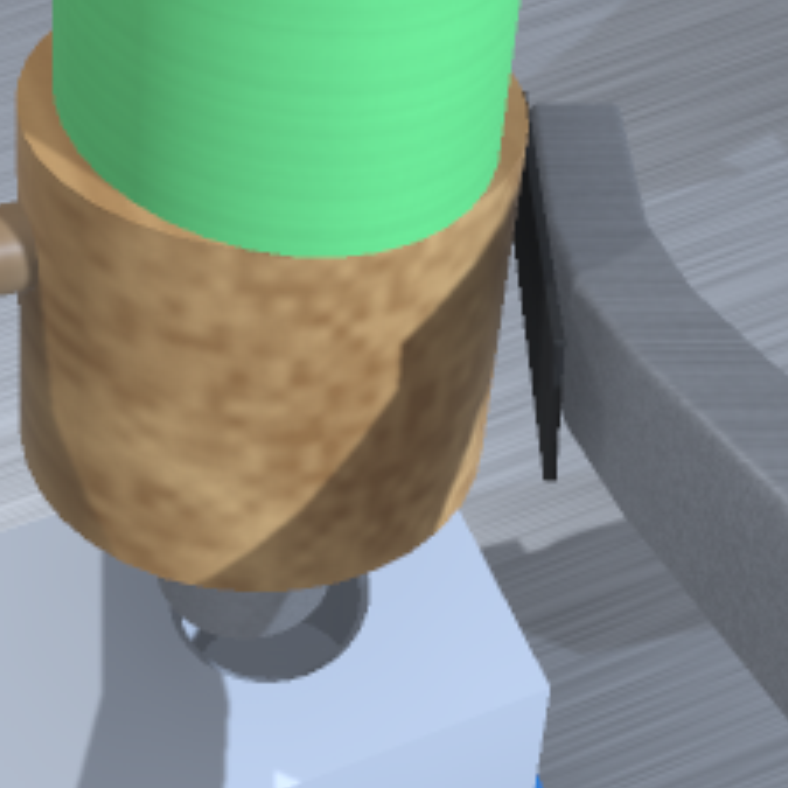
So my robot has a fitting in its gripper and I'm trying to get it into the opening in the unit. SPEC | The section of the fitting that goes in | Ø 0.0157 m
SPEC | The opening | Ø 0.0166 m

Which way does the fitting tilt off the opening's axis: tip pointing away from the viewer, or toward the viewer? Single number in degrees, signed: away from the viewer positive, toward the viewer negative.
-11
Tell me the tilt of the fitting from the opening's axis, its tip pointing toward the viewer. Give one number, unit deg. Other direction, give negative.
11
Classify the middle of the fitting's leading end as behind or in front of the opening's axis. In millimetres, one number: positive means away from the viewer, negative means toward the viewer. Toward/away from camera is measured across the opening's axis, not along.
0.2
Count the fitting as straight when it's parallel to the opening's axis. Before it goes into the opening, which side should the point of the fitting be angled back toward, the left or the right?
It should be angled back toward the right.
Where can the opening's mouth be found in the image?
(269, 589)
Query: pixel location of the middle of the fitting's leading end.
(243, 573)
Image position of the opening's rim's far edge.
(266, 510)
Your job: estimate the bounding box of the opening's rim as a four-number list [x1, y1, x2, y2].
[178, 510, 360, 673]
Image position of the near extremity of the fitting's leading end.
(246, 638)
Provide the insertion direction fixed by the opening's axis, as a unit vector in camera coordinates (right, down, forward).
[-0.01, 0.75, 0.66]
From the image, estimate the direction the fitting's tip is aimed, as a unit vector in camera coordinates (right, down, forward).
[-0.07, 0.87, 0.49]
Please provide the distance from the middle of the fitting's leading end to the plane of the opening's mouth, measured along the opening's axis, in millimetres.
2.4 mm
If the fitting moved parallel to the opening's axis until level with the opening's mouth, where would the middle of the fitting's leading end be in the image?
(243, 588)
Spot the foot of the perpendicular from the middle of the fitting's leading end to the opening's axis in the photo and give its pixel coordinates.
(269, 574)
